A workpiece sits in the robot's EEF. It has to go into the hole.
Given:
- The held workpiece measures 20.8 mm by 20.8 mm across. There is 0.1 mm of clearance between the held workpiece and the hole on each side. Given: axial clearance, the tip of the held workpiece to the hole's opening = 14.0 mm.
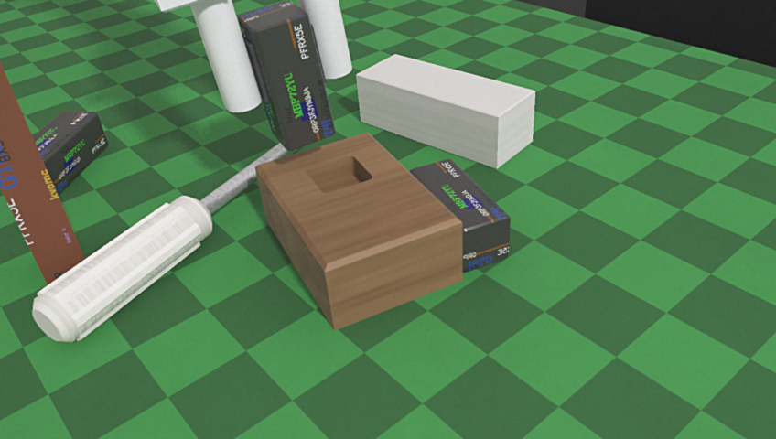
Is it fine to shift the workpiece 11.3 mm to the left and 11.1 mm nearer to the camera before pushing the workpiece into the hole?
No. That move goes the wrong way. Tilt the workpiece's top 5.2° to the right, pivoting on its leading end. Move the workpiece 11.3 mm to the right and 11.1 mm nearer to the camera. Then slide it straight in.
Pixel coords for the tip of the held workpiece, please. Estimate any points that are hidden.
[303, 133]
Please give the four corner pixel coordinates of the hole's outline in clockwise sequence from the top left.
[304, 169], [352, 155], [374, 178], [323, 194]
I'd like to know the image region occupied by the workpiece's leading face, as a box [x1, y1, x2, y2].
[273, 115, 335, 152]
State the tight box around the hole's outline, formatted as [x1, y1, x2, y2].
[304, 155, 374, 194]
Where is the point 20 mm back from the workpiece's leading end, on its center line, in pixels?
[291, 87]
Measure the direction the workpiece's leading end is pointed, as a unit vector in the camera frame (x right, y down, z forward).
[0.16, 0.79, 0.60]
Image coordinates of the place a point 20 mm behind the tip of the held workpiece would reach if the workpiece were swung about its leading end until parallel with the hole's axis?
[296, 86]
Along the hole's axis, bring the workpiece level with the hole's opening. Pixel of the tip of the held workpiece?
[308, 163]
